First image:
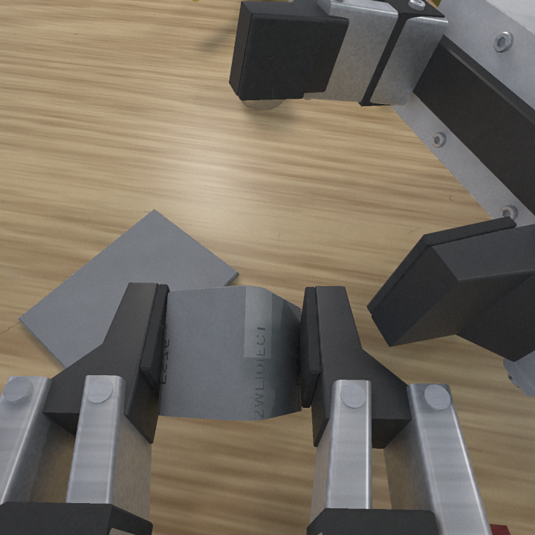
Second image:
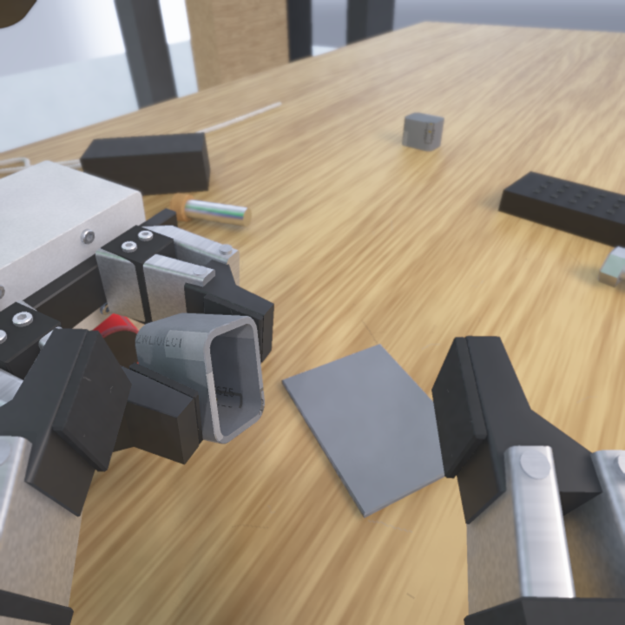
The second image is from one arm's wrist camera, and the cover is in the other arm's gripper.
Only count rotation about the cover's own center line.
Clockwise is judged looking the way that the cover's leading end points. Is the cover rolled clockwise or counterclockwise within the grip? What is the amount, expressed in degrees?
22° counterclockwise
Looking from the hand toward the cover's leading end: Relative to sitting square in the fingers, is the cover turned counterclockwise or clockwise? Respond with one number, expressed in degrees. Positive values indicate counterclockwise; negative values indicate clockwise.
+22
